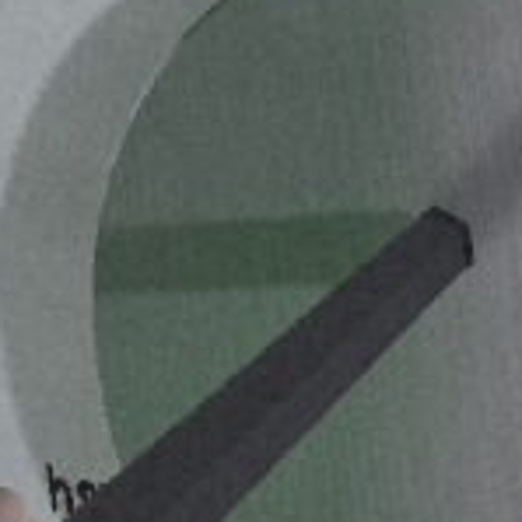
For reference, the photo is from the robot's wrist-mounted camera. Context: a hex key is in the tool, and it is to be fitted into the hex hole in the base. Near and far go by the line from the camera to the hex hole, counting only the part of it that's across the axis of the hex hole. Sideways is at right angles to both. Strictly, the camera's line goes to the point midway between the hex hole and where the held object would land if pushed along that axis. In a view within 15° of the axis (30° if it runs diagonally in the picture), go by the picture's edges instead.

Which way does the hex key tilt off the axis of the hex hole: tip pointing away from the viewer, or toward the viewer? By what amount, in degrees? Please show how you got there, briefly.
Tip at [434, 248]
30 mm back along its center line: [260, 411]
If it were straight, that would be at [249, 433]
The difference has a component of 21.5 px toward the viewer
At about 13.7 px/mm, that's 21.5 / 13.7 = 1.6 mm
Its back end leans asin(1.6 / 30) = 3° that way, so its tip points away from the viewer
=> 3° away

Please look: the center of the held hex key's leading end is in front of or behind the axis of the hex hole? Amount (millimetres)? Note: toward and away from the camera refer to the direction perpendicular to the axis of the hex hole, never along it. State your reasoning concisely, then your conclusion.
Tip at [434, 248], hex hole at [440, 243]
Gap along the axis ≈ 1.3 mm
Pushed straight in, it lands at [440, 242]
Its miss has a component of 0.6 px toward the viewer
Scale that way ≈ 10.94 px/mm
Offset = 0.6 / 10.94 = 0.1 mm
=> 0.1 mm in front

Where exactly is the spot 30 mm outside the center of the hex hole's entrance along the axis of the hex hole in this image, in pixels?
[260, 425]

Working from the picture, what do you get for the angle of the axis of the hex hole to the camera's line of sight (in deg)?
31

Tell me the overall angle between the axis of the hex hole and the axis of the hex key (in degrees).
3
